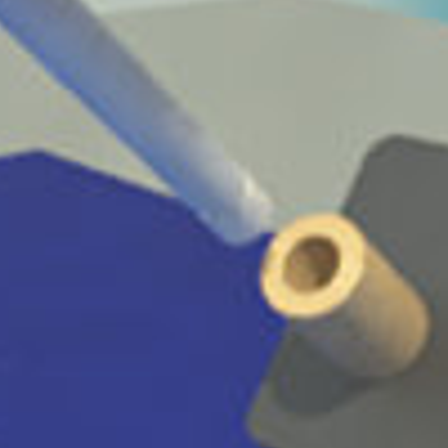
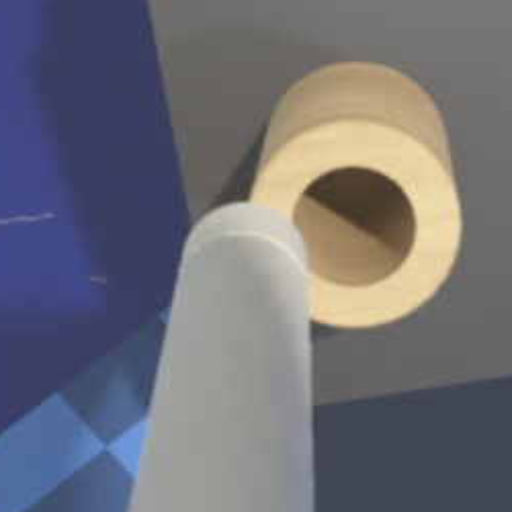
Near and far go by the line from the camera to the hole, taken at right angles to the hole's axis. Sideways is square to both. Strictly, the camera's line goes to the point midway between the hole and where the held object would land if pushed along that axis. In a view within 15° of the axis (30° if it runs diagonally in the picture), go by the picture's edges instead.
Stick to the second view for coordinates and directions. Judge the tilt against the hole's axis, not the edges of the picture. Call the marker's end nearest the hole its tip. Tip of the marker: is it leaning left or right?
Left.
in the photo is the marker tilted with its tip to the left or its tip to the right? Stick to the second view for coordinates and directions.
left
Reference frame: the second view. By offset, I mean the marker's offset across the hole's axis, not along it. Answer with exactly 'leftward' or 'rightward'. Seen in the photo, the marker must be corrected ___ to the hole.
rightward
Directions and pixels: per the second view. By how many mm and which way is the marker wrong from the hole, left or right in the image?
9.5 mm left
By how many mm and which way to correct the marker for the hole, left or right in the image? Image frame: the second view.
9.5 mm right
